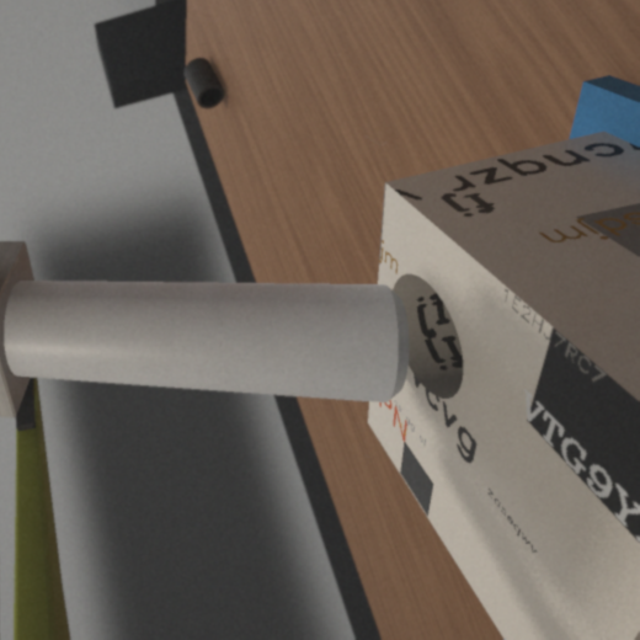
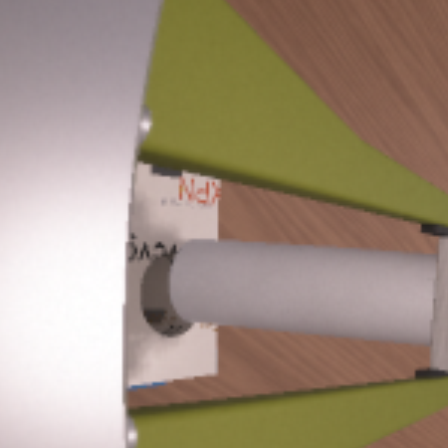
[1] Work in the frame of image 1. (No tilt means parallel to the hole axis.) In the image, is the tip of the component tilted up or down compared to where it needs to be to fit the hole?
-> down
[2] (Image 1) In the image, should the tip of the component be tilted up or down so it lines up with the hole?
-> up
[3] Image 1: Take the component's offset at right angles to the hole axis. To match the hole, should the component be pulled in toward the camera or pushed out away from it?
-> Pulled in
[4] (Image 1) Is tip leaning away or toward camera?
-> toward
